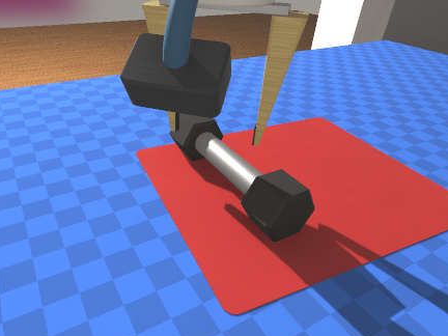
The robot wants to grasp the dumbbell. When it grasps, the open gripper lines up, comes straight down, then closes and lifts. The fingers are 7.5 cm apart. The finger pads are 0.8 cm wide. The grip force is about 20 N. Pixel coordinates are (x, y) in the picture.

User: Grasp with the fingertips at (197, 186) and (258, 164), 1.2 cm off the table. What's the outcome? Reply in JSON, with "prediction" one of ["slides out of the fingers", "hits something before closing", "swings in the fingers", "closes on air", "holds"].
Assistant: {"prediction": "holds"}
